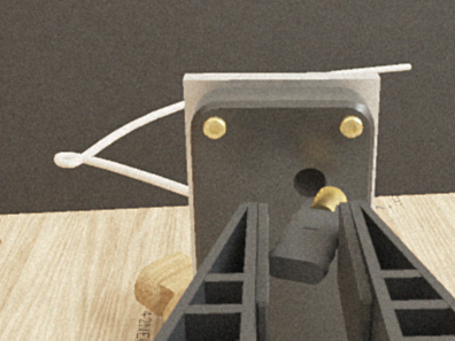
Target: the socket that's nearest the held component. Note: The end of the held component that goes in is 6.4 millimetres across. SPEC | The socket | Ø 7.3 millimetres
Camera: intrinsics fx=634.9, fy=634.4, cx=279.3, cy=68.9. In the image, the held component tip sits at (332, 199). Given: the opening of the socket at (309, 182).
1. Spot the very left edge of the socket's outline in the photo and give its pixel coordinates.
(293, 185)
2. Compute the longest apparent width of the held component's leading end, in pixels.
26
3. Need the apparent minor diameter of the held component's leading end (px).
23
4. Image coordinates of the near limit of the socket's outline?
(307, 168)
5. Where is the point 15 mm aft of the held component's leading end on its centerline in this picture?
(314, 232)
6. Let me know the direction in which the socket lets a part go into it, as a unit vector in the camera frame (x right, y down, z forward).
[-0.02, -0.31, 0.95]
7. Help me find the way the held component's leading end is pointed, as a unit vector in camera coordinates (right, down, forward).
[0.30, -0.23, 0.93]
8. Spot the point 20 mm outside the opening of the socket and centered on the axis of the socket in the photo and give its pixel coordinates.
(316, 232)
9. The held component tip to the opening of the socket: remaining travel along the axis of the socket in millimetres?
7.2 mm
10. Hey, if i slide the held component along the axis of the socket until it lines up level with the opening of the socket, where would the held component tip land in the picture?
(329, 182)
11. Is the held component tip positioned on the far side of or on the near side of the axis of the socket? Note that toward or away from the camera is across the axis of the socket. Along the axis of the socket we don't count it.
Far side
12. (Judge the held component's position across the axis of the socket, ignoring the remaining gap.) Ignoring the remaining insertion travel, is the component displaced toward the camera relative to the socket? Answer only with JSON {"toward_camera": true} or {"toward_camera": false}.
{"toward_camera": false}
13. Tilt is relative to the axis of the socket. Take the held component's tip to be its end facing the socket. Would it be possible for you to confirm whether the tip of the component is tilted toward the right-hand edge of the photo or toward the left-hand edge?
It is tilted toward the right-hand edge.
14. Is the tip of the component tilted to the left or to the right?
The tip is tilted to the right.
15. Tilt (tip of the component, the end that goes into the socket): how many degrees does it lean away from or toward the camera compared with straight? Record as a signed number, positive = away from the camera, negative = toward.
7°
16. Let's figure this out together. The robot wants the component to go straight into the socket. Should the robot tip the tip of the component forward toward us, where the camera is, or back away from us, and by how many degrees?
Forward toward us, 7 degrees.
